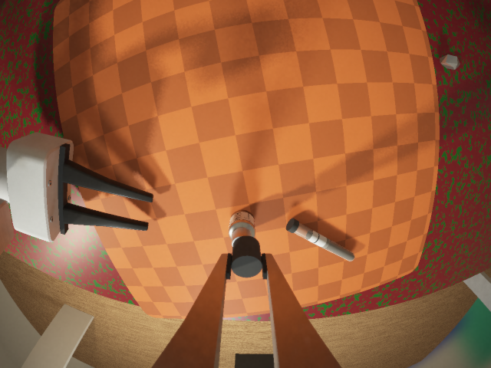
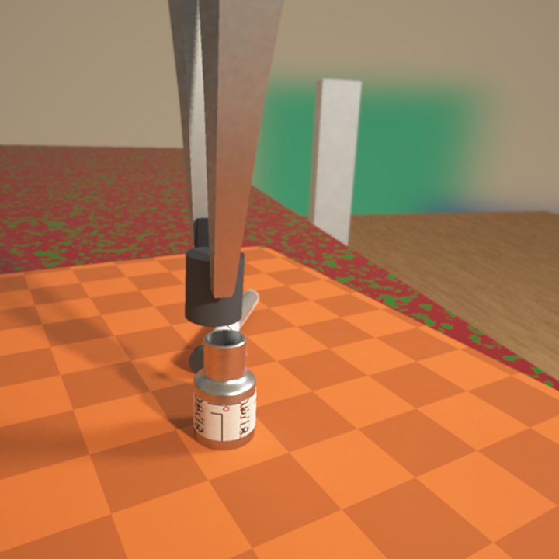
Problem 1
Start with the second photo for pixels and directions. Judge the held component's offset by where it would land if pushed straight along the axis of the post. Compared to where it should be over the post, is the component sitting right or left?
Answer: left

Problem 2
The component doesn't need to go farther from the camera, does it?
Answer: No, it doesn't.

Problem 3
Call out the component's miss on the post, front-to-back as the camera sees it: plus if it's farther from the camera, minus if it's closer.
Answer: +2.7 mm

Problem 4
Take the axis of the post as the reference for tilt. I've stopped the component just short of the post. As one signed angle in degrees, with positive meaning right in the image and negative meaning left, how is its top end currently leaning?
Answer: 2°
